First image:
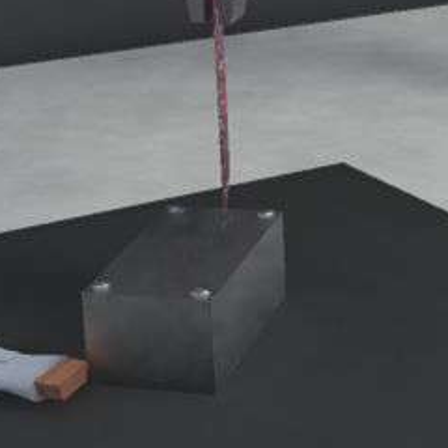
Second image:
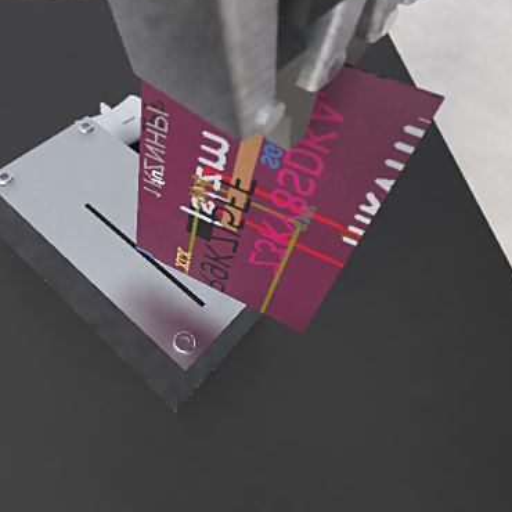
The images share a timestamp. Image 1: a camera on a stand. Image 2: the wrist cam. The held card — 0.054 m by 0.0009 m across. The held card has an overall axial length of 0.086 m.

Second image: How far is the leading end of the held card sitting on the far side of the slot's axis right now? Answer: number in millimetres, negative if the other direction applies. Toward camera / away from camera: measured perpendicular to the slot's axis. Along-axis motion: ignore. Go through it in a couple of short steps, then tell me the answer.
The second image: tip at (215, 288), slot at (140, 251)
The first image: tip at (226, 192), slot at (211, 239)
Let g be the gap along the axis, d the offset away from the second image's camera, and s the offset to the right in the second image
s ≈ 24.7 mm
In the second image it looks -9.7 mm out along the axis: 0.54 g + 0.84 d - 0.11 s = -9.7
In the first image it looks 19.1 mm out along the axis: 0.94 g - 0.1 d + 0.33 s = 19.1
Solving: g = 10.1 mm, d = -14.8 mm
Answer: -14.8
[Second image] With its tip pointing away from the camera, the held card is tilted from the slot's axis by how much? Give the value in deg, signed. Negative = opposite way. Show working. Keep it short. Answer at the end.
Tip at (215, 288)
50 mm back along its center line: (245, 178)
If it were straight, that would be at (245, 178)
The difference has a component of 0.0 px farther from the camera
At about 3.34 px/mm, that's 0.0 / 3.34 = 0.0 mm
Its tail end leans asin(0.0 / 50) = 0° that way
Answer: 0
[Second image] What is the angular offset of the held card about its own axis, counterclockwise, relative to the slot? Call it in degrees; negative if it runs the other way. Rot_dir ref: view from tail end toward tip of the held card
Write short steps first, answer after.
Across its tip, its midline runs from (140, 250) to (298, 329)
Matched to the slot, that would run from (153, 236) to (287, 347)
So it's rolled about 15° counterclockwise
Answer: 15
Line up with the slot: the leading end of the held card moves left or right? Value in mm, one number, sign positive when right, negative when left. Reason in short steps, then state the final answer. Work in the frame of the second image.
Tip at (215, 288), slot at (140, 251)
Gap along the axis ≈ 10.2 mm
Pushed straight in, it lands at (211, 304)
Its miss has a component of 77.3 px right
Scale that way ≈ 3.12 px/mm
Offset = 77.3 / 3.12 = 24.8 mm
Answer: -24.8
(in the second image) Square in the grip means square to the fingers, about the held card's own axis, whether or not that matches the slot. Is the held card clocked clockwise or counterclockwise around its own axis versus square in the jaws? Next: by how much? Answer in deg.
counterclockwise, 16°
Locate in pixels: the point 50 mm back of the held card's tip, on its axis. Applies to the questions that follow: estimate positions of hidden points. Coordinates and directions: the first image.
(220, 73)
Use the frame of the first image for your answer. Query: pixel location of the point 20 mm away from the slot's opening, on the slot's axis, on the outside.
(209, 191)
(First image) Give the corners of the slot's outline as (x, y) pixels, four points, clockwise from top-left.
(229, 217), (233, 217), (192, 263), (188, 263)
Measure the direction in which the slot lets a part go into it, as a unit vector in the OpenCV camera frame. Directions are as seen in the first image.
[0.05, 0.94, 0.32]
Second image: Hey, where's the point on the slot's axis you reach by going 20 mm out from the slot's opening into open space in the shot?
(142, 215)
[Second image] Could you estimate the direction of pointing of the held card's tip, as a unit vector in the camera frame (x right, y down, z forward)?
[-0.06, 0.66, 0.75]
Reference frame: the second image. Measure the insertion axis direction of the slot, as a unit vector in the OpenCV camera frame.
[-0.06, 0.66, 0.75]
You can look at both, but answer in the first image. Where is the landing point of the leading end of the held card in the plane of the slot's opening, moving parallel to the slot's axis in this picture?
(228, 215)
